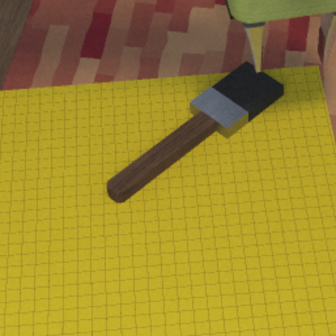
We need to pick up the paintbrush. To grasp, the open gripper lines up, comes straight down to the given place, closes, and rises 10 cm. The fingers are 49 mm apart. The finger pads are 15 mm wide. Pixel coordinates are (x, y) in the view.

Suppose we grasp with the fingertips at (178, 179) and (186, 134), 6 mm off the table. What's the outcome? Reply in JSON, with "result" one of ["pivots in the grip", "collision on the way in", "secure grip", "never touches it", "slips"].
{"result": "collision on the way in"}
